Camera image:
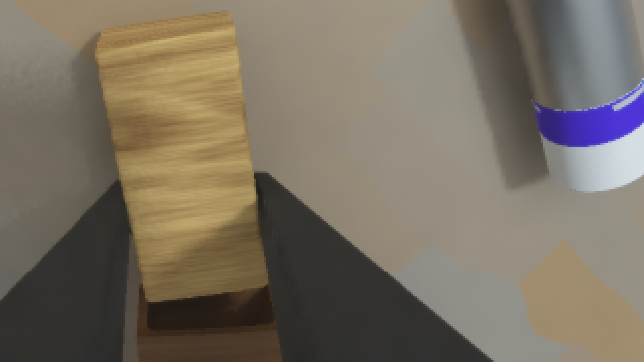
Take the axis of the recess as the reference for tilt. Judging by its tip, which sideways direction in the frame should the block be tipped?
Left
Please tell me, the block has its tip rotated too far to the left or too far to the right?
Too far to the right.
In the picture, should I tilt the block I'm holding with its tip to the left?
Yes
